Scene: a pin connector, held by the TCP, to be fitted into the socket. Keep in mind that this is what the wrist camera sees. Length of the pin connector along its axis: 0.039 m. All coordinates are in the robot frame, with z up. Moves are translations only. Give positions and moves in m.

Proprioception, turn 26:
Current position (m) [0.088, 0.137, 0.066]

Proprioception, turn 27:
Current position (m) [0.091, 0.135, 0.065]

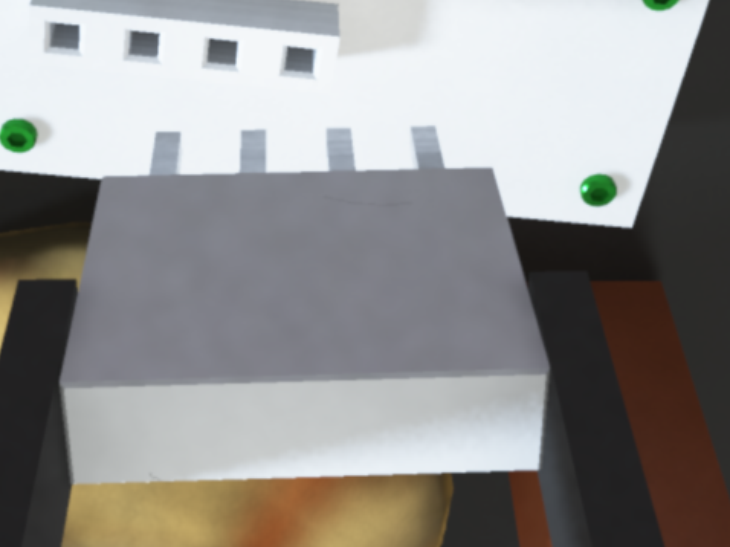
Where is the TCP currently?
[0.091, 0.135, 0.065]
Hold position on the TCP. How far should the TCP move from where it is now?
[0.000, 0.000, 0.000]
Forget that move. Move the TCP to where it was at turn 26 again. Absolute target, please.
[0.088, 0.137, 0.066]
